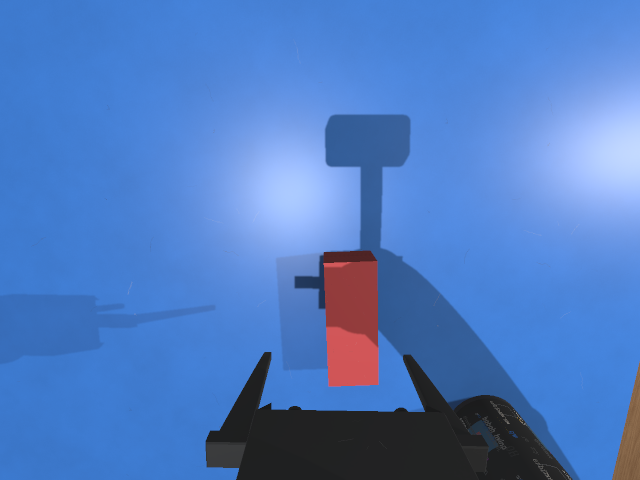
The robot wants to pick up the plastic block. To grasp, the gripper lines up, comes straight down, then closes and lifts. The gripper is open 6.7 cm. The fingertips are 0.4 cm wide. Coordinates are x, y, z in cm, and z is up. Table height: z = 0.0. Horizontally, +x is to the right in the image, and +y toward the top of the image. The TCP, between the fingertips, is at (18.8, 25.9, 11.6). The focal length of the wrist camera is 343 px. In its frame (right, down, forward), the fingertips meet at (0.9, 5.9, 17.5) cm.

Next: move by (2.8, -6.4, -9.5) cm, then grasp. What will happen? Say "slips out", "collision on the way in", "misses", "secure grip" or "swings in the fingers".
secure grip

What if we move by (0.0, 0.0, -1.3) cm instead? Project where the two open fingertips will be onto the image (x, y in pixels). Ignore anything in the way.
(275, 342) and (397, 344)

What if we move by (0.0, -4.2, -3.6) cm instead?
(281, 386) and (386, 388)
